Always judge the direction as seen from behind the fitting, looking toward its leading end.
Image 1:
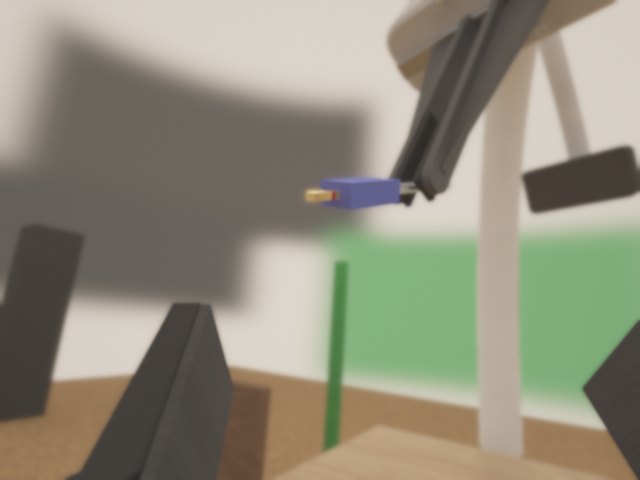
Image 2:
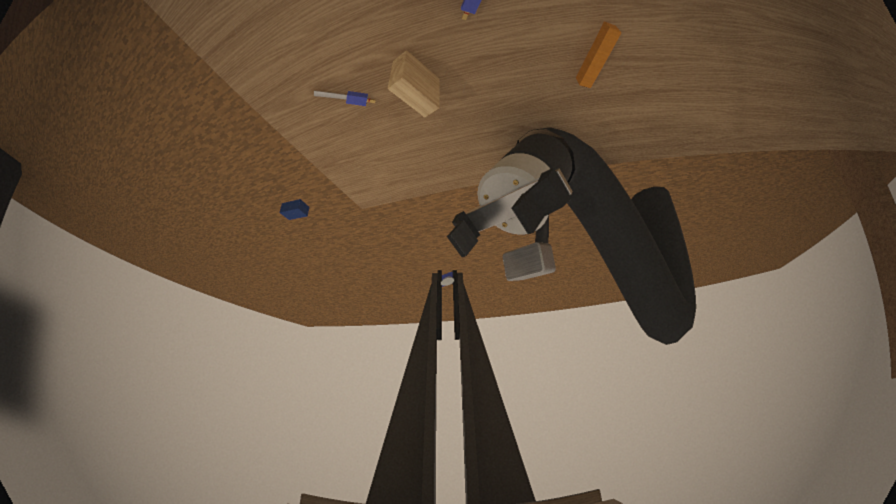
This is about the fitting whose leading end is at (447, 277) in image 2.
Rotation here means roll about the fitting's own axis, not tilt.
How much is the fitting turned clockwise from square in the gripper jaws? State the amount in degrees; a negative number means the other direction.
-18
